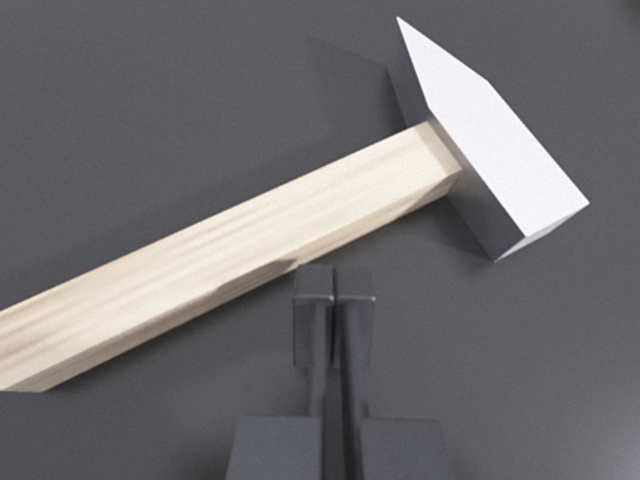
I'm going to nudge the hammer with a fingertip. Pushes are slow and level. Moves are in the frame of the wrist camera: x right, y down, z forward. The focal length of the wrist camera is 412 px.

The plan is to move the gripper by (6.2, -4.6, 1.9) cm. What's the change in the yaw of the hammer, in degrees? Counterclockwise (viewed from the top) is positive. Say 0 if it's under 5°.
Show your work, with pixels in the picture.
The push goes from (332, 299) to (506, 160).
In the picture, it goes mostly right.
The center of mass is at (451, 157).
The push's line passes below the center of mass.
Pushing right, below the center of mass, turns it counterclockwise.
Answer: 21
